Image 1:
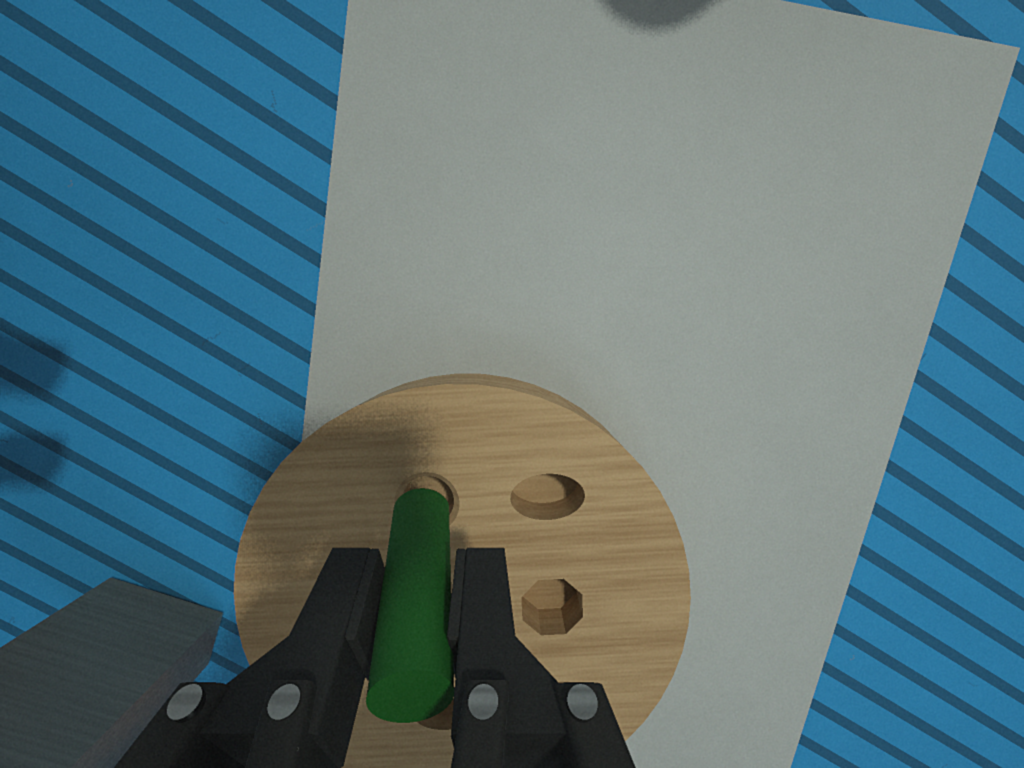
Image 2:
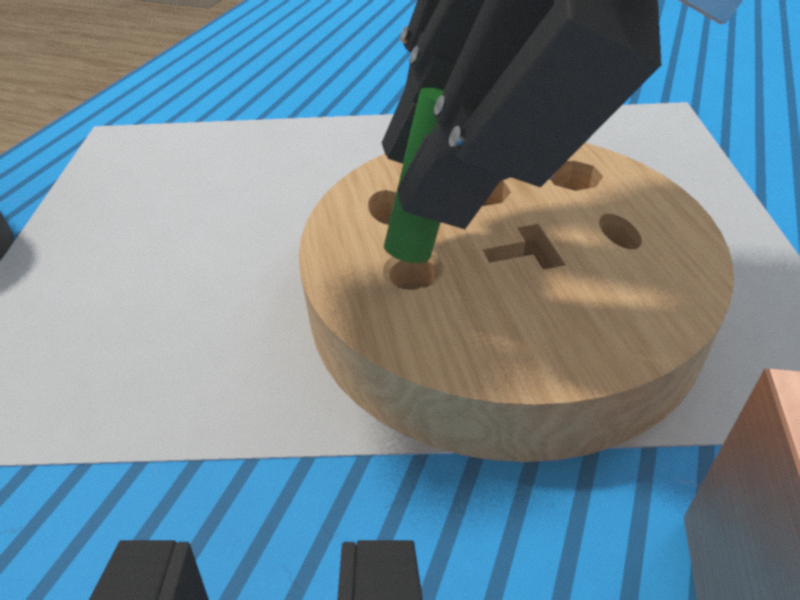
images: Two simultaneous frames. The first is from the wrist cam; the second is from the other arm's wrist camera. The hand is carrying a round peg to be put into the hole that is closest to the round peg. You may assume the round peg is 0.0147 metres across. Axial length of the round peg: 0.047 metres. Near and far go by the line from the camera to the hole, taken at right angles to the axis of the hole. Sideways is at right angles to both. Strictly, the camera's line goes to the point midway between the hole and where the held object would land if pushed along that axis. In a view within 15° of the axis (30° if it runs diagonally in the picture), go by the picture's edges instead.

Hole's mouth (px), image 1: (426, 503)
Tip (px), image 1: (421, 510)
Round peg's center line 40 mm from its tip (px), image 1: (413, 659)
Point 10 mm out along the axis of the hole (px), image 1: (419, 519)
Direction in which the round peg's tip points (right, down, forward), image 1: [-0.14, -0.43, 0.89]
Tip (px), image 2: (407, 250)
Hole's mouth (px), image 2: (413, 269)
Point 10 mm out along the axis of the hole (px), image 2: (412, 244)
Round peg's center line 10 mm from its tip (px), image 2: (415, 220)
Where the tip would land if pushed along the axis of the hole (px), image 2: (408, 270)
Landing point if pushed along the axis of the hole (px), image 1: (427, 498)
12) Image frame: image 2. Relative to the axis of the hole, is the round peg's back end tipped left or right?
Right
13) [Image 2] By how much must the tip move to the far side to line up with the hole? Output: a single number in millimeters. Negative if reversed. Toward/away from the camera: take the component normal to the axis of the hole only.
0.2
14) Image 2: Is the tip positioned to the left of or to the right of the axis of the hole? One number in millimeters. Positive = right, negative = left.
-1.5
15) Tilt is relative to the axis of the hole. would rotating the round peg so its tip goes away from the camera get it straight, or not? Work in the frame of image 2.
yes
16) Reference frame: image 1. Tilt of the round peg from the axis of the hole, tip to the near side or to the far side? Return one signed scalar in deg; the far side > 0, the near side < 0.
-12
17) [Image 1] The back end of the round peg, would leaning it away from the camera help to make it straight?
No
